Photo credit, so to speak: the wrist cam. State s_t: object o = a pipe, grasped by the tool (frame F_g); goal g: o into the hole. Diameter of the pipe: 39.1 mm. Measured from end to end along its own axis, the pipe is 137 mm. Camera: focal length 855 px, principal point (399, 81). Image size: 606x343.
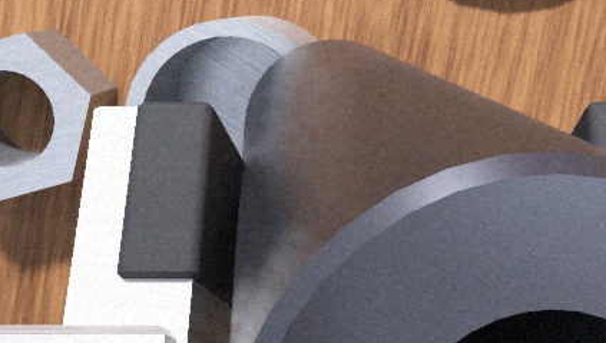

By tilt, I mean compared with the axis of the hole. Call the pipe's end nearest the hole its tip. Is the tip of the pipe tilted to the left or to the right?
The tip is tilted to the left.
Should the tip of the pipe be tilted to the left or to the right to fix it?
The tip should be tilted to the right.
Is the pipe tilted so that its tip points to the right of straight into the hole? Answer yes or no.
no
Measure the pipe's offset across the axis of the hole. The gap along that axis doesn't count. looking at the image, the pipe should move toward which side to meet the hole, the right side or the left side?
the left side
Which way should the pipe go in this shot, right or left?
It should go left.
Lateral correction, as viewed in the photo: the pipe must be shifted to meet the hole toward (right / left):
Left
